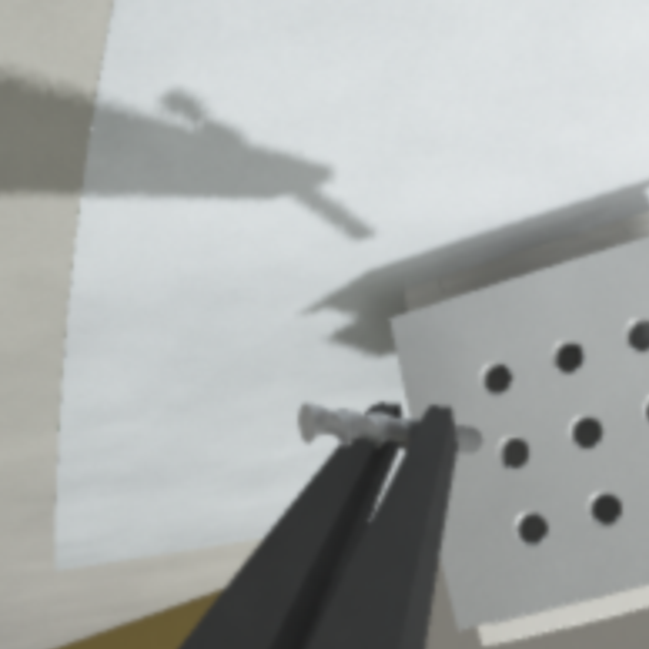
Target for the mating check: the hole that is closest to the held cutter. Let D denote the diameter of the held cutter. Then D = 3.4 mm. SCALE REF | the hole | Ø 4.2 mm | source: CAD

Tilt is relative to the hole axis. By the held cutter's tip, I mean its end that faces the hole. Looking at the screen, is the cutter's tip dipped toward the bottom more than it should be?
No
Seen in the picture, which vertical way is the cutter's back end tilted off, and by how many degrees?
Down, 2°
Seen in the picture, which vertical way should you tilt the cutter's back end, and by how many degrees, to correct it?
Up, 2°
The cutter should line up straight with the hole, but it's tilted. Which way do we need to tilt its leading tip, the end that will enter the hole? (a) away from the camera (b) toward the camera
b
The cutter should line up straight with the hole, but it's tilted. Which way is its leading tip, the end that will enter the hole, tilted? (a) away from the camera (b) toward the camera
a
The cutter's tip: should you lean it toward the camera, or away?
toward
